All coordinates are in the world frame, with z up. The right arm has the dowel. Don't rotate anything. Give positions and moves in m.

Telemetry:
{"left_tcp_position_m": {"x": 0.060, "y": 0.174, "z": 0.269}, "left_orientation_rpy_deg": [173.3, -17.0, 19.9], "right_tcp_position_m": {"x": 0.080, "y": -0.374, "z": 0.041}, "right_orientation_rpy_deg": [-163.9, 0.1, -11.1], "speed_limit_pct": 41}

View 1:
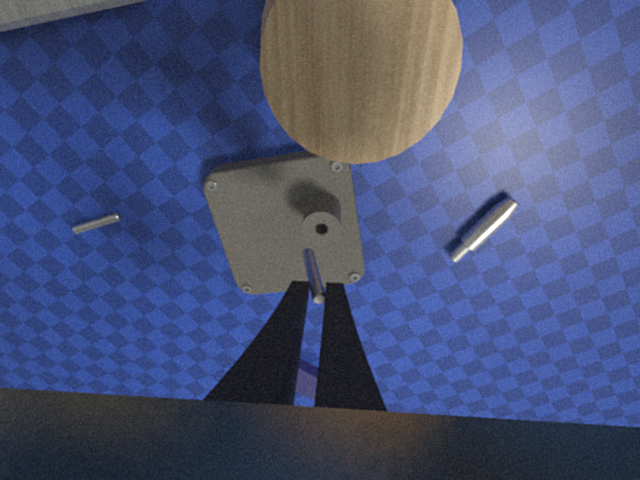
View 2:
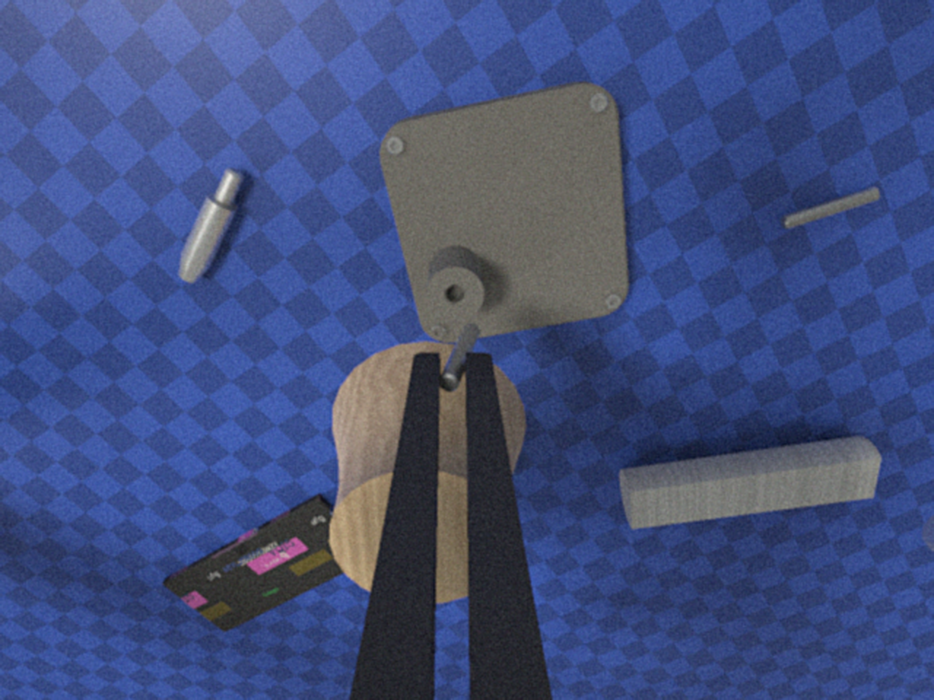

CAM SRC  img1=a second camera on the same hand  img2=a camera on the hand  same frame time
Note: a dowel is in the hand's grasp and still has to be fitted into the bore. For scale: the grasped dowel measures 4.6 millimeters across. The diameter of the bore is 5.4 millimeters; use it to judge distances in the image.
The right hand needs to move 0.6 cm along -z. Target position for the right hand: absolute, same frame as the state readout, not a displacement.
{"x": 0.080, "y": -0.374, "z": 0.035}
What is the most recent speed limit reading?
41%
